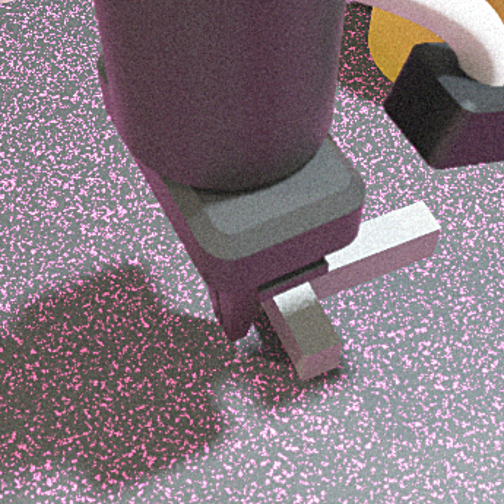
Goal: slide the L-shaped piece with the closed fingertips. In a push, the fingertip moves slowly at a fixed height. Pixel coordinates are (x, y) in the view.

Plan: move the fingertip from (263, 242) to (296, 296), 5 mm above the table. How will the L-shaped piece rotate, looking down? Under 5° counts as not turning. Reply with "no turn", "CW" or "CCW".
CCW

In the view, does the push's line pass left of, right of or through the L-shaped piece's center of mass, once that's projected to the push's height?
Left of it

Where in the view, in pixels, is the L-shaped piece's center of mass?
(335, 278)

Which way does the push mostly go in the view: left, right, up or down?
down
